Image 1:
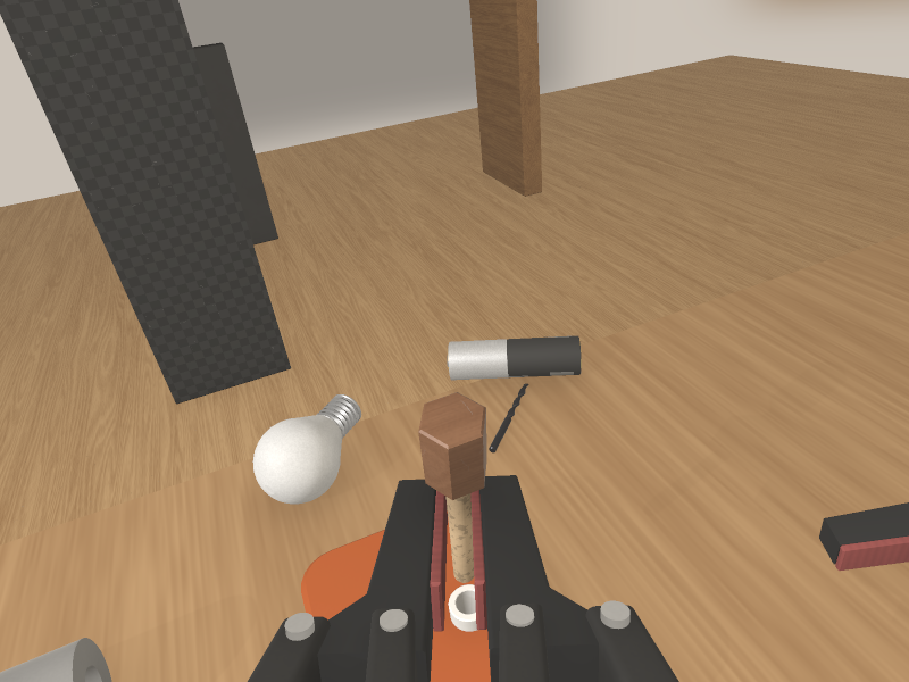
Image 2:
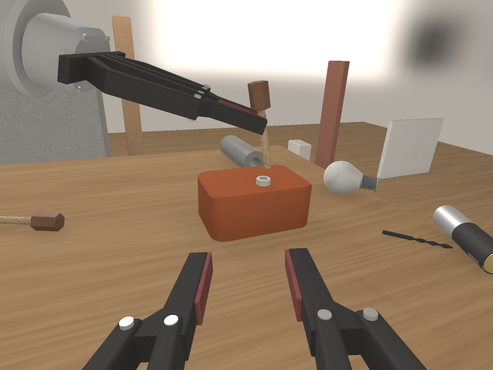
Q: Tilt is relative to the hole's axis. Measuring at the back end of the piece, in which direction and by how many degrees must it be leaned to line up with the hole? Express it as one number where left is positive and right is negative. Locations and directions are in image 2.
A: -10°

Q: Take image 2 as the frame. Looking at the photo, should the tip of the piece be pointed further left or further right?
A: It should be pointed further left.

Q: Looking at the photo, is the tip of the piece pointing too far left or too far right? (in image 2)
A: It's pointing too far right.

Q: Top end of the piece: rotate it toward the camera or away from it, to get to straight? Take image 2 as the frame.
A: Away

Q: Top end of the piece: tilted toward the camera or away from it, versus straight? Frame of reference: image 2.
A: Toward

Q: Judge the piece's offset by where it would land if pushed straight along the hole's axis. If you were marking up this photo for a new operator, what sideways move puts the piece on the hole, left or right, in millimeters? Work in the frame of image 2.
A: Left, 3 mm

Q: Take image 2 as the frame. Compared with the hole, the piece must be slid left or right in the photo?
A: Left
